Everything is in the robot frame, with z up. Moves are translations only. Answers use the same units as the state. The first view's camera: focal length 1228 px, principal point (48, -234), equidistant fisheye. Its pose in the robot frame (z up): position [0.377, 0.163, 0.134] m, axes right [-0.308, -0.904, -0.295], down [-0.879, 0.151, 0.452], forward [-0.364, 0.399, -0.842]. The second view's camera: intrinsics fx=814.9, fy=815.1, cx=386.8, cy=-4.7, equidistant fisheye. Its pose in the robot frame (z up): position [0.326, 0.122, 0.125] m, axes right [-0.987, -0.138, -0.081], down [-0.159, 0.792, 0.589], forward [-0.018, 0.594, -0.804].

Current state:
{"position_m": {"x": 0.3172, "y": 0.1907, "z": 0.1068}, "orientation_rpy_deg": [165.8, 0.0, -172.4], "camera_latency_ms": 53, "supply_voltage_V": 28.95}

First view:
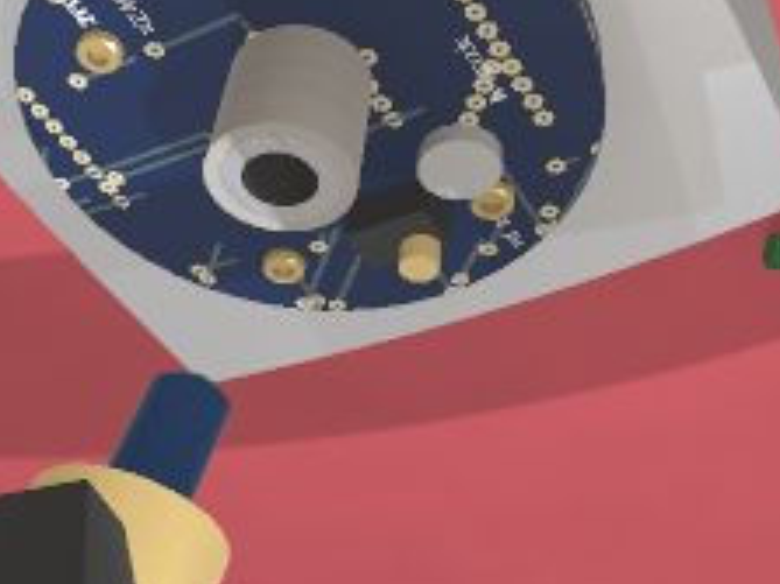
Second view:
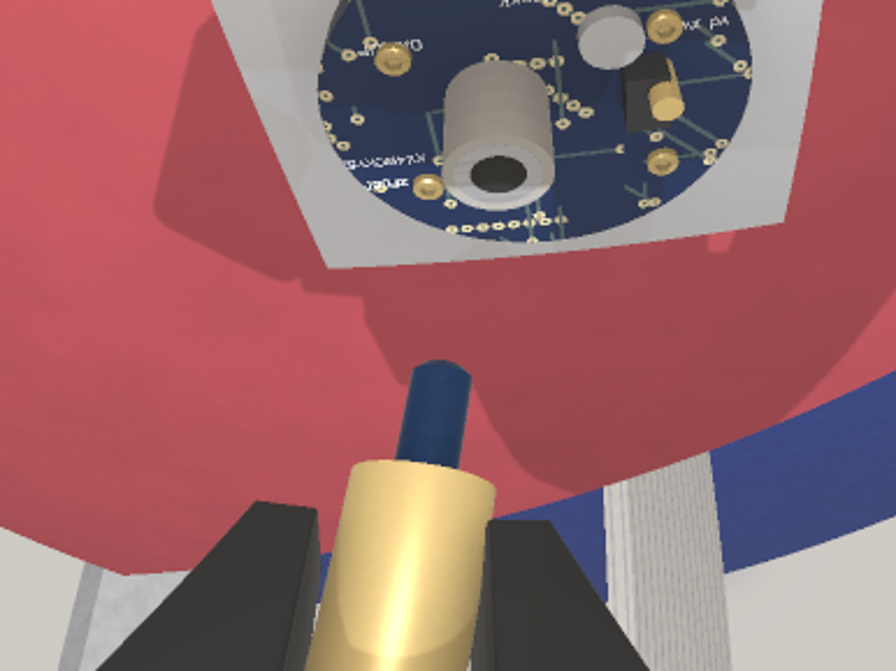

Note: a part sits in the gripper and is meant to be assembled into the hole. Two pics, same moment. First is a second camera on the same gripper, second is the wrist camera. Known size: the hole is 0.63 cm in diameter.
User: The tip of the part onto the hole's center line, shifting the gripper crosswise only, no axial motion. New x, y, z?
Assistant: {"x": 0.3120, "y": 0.1903, "z": 0.1068}

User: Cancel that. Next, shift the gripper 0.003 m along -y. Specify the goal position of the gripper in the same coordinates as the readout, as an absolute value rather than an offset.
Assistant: {"x": 0.3172, "y": 0.1877, "z": 0.1068}
